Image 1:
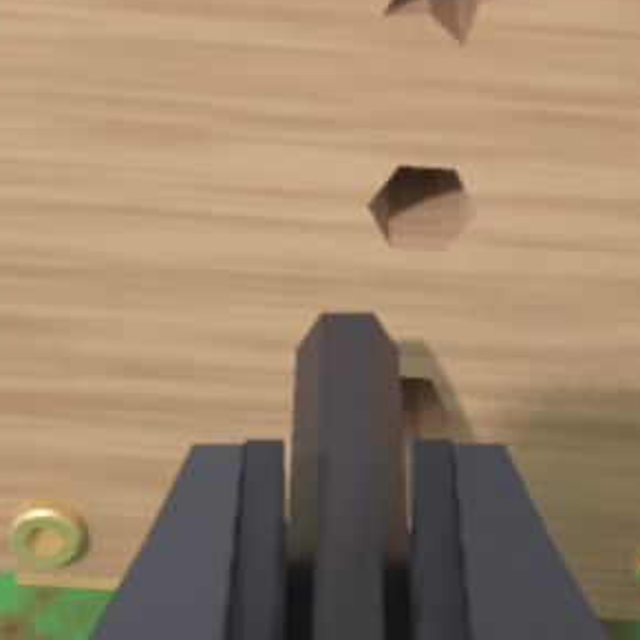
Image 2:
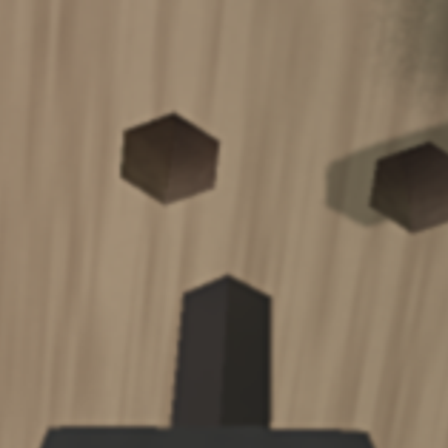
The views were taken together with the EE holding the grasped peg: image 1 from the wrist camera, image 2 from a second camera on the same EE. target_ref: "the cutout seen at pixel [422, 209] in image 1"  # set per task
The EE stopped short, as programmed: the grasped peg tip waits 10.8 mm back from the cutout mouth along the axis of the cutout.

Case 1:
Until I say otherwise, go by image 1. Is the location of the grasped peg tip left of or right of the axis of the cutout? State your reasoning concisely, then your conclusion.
Leading end at [347, 348], cutout at [422, 209]
Gap along the axis ≈ 10.8 mm
Pushed straight in, it lands at [346, 265]
Its miss has a component of 78.4 px left
Scale that way ≈ 12.95 px/mm
Offset = 78.4 / 12.95 = 6.1 mm
So: Left
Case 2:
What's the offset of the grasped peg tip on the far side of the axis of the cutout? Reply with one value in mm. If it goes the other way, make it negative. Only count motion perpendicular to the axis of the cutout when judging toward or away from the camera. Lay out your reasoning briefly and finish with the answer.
Image 1: leading end at [347, 348], cutout at [422, 209]
Image 2: leading end at [227, 314], cutout at [169, 159]
Let g be the gap along the axis, d the offset away from image 1's camera, and s the offset to the right in image 1
s ≈ -6.1 mm
In image 1 it looks 9.2 mm out along the axis: 0.5 g + 0.86 d + 0.04 s = 9.2
In image 2 it looks 10.1 mm out along the axis: 0.54 g - 0.15 d - 0.83 s = 10.1
Solving: g = 10.7 mm, d = 4.8 mm
So: 4.8
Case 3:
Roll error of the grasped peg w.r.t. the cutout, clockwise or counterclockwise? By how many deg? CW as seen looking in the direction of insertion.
Counterclockwise, 5°
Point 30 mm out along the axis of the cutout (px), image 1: [448, 471]
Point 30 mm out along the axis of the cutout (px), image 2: [127, 436]
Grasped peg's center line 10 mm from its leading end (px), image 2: [221, 411]
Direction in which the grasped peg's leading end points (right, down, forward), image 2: [0.05, -0.41, 0.91]
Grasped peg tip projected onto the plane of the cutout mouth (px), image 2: [233, 226]
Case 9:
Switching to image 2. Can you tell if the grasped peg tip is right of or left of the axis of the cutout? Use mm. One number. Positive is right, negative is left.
5.4
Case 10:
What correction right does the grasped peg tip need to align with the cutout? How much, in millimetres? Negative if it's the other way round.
-5.4
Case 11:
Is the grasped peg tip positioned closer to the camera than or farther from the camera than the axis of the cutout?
Farther
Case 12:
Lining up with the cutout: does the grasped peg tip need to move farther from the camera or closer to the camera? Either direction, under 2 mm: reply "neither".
Closer
